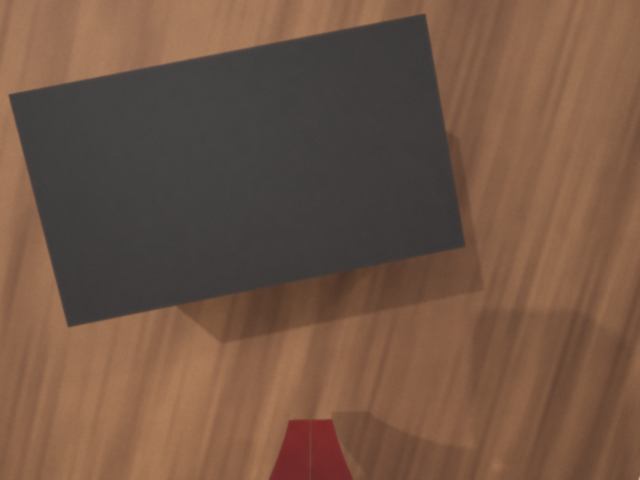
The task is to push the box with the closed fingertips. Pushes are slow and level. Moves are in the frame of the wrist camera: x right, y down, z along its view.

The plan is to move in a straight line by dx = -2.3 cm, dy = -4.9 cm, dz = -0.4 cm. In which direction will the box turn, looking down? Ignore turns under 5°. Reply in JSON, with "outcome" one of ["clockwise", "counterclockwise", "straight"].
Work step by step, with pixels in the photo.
The push goes from [310, 430] to [216, 238].
In the photo, it goes mostly up.
The center of mass is at [258, 182].
The push's line passes left of the center of mass.
Pushing up, left of the center of mass, turns it clockwise.
Answer: {"outcome": "clockwise"}

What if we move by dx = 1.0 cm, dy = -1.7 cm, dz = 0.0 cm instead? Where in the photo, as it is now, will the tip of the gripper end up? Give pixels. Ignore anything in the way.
[350, 363]

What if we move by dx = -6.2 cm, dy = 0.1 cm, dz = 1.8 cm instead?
[107, 404]
